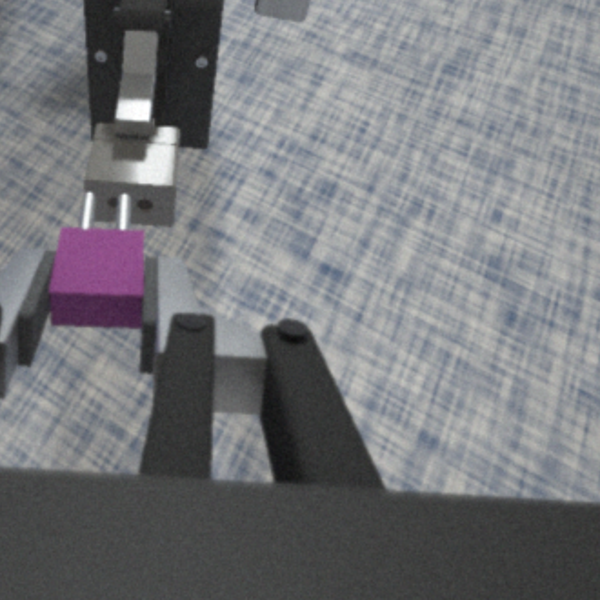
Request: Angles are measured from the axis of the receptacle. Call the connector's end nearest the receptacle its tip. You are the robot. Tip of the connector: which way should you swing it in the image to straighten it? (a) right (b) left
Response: a

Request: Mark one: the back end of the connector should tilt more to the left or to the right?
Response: left

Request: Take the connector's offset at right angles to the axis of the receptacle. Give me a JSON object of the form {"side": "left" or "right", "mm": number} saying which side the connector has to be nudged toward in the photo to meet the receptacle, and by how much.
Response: {"side": "right", "mm": 5.9}

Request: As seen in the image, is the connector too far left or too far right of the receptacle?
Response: Too far left

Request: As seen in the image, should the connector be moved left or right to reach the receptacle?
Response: Right

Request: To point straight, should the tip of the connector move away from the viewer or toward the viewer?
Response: toward

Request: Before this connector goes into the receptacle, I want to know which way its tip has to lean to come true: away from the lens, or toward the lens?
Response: Toward the lens

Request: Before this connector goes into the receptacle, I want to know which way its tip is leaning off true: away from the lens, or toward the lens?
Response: Away from the lens

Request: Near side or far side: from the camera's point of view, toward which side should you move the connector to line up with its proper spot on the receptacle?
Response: Far side

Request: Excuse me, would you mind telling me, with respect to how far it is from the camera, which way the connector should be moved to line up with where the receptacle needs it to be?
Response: Farther from the camera
